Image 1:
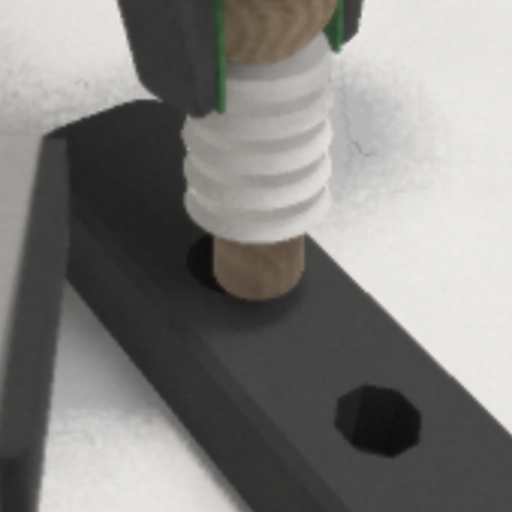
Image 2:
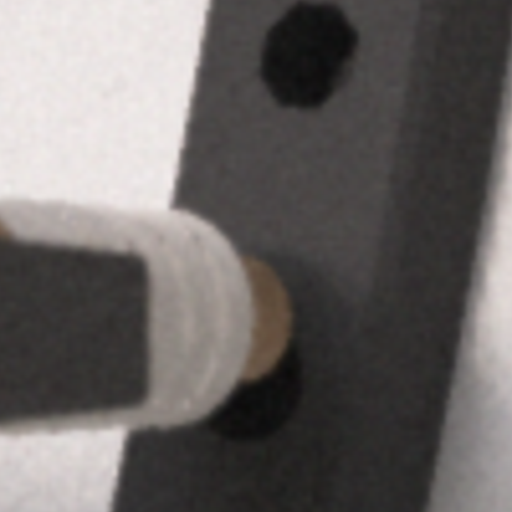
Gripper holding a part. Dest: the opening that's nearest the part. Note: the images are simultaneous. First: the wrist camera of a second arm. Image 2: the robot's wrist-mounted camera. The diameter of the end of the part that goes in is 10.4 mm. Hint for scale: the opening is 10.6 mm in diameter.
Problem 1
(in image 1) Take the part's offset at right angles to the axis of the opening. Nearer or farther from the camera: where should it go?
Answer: farther

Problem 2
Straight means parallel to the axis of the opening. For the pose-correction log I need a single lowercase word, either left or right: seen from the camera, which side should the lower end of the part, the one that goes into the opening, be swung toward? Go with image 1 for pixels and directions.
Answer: left

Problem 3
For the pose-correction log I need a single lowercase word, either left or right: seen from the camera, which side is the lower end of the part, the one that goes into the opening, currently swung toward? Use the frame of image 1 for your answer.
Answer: right

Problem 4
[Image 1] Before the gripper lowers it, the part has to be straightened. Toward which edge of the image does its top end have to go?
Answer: Right

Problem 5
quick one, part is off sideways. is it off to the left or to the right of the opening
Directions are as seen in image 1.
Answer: to the right

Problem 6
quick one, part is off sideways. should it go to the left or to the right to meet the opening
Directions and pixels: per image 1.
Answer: to the left

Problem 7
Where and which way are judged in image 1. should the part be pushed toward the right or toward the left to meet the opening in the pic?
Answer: toward the left

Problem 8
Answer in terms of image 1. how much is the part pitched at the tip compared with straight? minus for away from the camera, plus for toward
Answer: +6°

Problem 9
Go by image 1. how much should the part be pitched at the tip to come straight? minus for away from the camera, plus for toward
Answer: -6°
